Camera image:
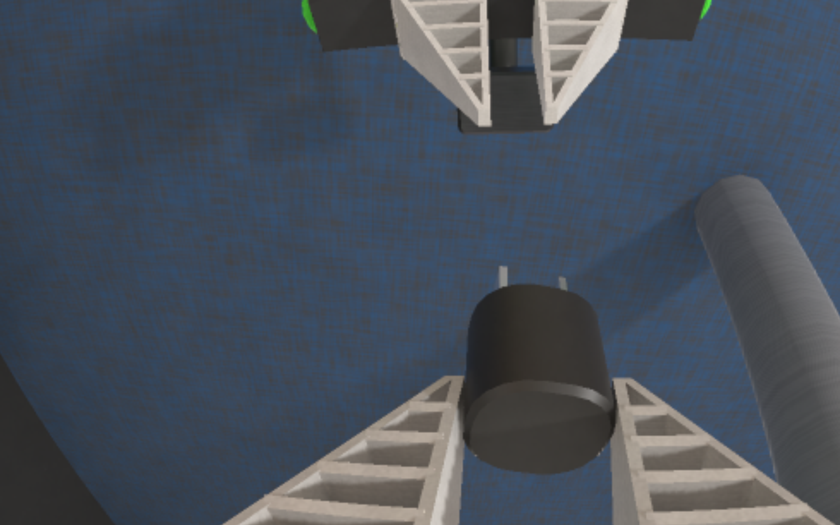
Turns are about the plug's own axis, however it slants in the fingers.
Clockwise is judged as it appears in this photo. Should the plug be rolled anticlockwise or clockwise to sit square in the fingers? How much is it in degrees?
anticlockwise, 14°
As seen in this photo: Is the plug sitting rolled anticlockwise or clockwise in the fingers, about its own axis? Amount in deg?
clockwise, 14°
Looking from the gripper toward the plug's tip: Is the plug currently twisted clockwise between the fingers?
yes
